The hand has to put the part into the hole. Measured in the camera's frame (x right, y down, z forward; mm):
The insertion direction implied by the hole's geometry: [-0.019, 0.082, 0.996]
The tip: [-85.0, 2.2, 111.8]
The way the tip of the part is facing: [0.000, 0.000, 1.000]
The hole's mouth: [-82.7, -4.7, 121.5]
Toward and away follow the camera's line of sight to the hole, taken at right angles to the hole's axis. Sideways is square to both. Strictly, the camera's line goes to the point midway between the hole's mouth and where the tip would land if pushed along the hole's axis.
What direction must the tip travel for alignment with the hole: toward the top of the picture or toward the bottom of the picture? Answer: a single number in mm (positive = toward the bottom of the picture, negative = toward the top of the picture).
-7.9
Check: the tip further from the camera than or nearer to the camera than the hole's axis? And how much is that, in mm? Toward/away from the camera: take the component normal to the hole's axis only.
1.4 mm further
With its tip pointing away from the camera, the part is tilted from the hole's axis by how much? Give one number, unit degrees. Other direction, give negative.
0
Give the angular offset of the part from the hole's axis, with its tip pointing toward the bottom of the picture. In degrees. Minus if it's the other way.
-5
